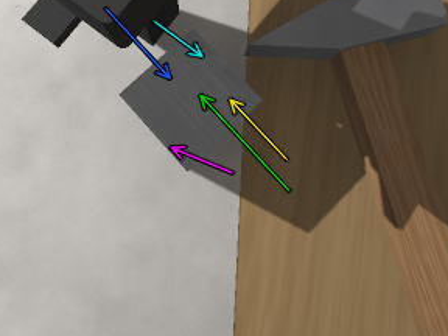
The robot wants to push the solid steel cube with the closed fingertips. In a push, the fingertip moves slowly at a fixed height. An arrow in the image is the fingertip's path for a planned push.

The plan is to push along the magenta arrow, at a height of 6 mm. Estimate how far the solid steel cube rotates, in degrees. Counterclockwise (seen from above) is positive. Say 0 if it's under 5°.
-31
